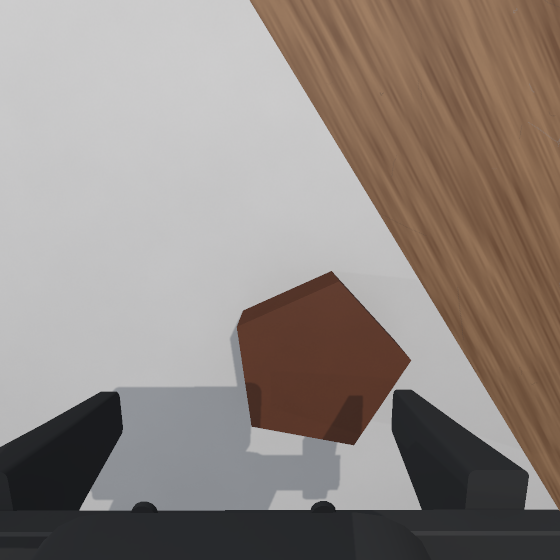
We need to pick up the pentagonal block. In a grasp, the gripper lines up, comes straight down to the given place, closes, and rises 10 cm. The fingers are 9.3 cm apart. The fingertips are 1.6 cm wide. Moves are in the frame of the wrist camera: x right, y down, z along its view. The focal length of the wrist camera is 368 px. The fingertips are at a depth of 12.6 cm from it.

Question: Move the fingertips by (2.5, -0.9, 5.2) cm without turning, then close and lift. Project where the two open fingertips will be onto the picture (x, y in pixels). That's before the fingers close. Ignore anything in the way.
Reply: (218, 354) and (410, 352)

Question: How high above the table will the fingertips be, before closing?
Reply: 0.7 cm

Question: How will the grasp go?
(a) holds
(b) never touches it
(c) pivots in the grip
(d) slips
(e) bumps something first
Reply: a

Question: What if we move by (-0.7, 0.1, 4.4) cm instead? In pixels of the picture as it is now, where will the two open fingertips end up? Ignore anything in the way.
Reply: (146, 380) and (347, 379)

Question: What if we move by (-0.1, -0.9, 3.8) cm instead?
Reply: (155, 361) and (362, 360)
